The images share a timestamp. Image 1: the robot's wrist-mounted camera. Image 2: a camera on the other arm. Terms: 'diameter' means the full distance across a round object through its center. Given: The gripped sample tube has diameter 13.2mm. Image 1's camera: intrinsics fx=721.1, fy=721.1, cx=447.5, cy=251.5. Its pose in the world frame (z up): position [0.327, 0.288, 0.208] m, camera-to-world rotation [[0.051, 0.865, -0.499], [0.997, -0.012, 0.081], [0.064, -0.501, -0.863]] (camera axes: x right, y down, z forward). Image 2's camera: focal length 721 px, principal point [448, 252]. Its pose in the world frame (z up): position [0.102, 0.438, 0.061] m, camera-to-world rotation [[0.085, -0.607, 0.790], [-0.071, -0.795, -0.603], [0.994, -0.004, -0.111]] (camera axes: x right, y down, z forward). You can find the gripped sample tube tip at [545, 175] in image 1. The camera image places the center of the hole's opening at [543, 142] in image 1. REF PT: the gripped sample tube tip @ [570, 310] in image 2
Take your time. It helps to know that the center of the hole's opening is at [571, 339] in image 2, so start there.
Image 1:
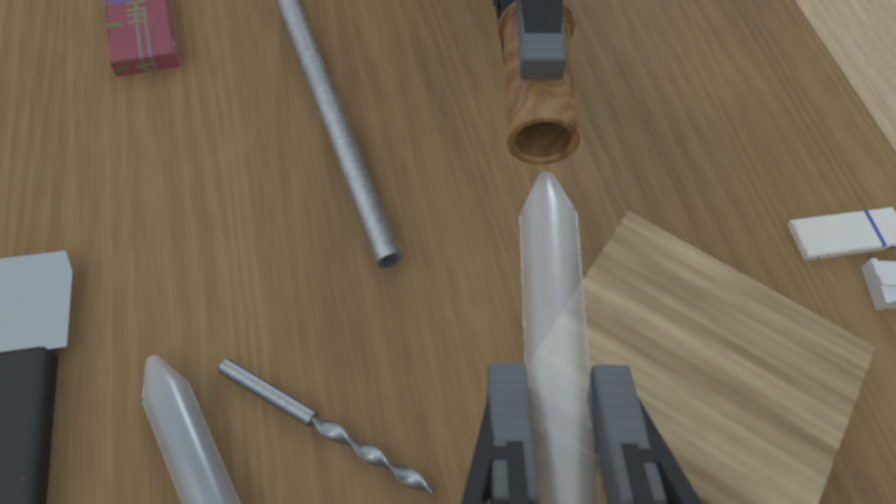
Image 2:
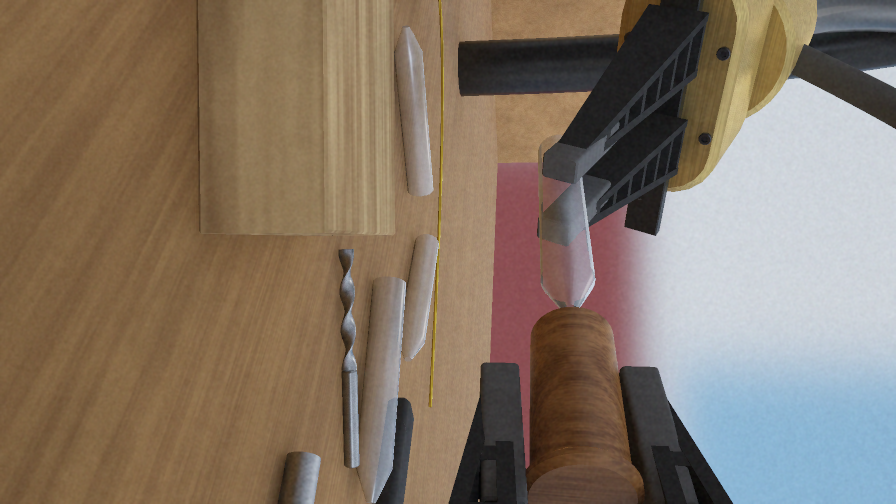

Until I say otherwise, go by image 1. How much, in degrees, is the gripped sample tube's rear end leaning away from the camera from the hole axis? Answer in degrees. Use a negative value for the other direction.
0.3
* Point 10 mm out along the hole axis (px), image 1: [545, 175]
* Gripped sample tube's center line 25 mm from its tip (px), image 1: [551, 267]
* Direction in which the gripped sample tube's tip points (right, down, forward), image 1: [0.02, -0.86, 0.51]
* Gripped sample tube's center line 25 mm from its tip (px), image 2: [565, 250]
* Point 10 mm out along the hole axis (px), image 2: [569, 311]
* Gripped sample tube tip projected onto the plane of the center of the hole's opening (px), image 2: [571, 338]
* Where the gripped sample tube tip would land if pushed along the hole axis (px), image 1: [543, 142]
